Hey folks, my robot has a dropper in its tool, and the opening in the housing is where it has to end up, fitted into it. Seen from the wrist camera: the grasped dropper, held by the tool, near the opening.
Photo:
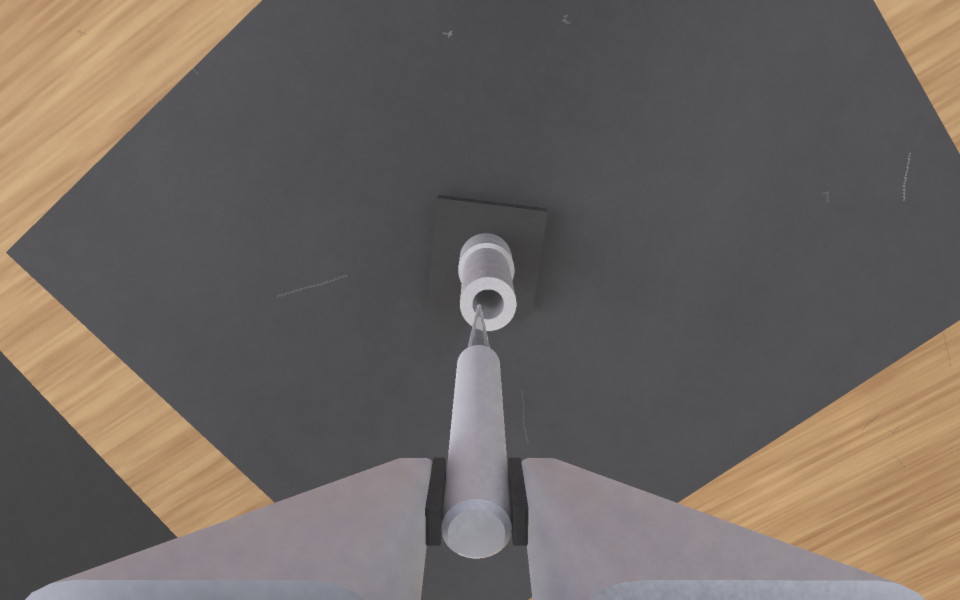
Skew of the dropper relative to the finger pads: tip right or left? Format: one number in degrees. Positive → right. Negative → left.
0

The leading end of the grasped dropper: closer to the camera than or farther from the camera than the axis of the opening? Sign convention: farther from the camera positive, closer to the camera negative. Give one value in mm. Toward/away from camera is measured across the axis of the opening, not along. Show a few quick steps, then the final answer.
Tip at (479, 306), opening at (488, 304)
Gap along the axis ≈ 13.5 mm
Pushed straight in, it lands at (479, 294)
Its miss has a component of 10.5 px closer to the camera
Scale that way ≈ 2.82 px/mm
Offset = 10.5 / 2.82 = 3.7 mm
Answer: -3.7

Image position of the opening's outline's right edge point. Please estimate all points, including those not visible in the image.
(504, 303)

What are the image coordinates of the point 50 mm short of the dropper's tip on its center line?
(478, 371)

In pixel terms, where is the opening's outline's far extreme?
(488, 319)

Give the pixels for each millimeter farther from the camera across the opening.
2.8

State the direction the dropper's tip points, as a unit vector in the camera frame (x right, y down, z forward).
[0.00, -0.30, 0.95]

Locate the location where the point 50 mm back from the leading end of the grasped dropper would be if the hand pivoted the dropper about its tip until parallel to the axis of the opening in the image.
(479, 371)
